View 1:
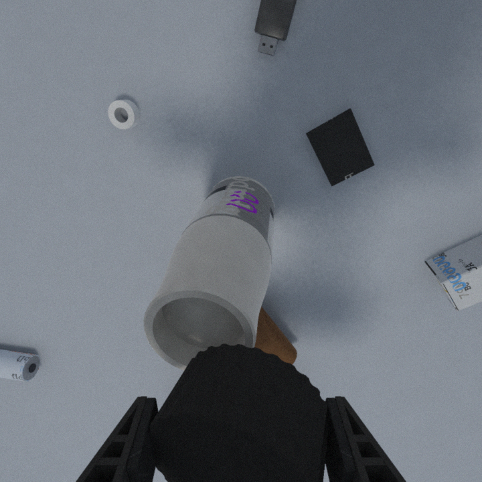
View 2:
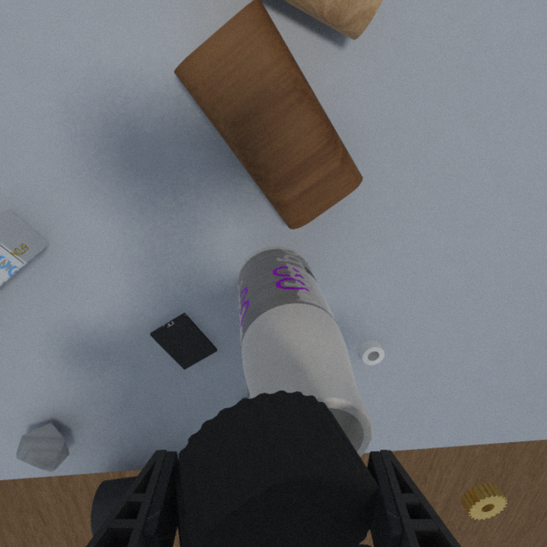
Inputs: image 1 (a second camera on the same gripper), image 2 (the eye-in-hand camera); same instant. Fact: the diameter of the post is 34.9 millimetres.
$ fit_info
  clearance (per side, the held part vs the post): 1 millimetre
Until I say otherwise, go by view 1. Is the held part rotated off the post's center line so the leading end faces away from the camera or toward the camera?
toward
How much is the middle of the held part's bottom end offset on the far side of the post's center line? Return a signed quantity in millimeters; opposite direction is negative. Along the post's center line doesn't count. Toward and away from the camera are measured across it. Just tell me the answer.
9
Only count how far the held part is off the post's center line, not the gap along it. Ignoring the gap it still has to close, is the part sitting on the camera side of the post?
No
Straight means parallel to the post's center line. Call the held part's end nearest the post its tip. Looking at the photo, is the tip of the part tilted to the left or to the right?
To the right.
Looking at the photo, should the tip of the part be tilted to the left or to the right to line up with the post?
To the left.
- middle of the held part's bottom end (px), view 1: x=252, y=401
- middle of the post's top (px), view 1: x=198, y=335
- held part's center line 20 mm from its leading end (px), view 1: x=226, y=476
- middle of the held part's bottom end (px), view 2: x=260, y=457
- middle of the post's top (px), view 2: x=317, y=442
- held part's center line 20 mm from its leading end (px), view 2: x=290, y=541
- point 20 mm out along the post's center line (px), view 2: x=335, y=512
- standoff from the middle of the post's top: 11 mm
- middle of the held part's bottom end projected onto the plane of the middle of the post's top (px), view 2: x=256, y=420
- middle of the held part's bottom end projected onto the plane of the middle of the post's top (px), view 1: x=255, y=369
